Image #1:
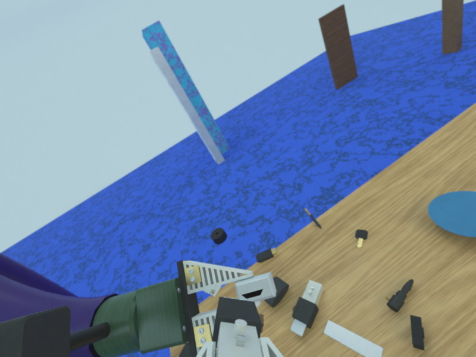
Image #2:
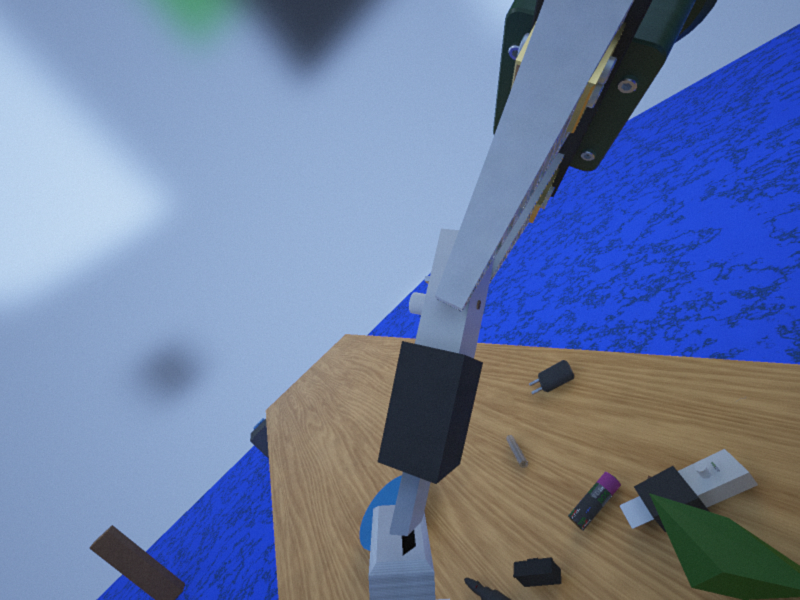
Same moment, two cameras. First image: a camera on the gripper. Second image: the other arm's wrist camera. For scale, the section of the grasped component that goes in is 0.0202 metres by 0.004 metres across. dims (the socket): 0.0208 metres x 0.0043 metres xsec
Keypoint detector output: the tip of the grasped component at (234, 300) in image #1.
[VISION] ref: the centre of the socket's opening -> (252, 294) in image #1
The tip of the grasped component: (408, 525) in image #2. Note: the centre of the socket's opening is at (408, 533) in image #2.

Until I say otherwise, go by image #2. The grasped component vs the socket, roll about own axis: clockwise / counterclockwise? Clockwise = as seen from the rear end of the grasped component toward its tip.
clockwise
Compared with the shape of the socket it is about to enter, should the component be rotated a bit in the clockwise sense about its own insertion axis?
No
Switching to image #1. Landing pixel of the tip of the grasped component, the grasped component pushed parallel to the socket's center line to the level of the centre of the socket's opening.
(237, 298)
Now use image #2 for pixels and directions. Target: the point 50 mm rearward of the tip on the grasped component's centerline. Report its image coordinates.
(446, 352)
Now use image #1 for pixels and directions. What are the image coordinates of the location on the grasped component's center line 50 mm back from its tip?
(236, 335)
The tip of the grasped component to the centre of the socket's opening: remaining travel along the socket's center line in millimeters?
11.7 mm
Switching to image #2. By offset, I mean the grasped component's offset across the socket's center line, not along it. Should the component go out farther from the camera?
Yes
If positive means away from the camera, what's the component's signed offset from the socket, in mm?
-14.6 mm
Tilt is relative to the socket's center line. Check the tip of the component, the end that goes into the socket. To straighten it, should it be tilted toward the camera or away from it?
Away from it
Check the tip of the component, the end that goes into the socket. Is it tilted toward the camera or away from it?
Toward the camera
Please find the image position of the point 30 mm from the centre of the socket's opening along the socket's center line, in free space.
(404, 441)
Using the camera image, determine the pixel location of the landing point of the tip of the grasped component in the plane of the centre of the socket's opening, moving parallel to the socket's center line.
(410, 566)
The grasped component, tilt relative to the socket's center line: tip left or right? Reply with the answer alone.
left
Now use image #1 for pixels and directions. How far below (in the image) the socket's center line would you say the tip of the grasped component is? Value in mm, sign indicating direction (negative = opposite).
3.7
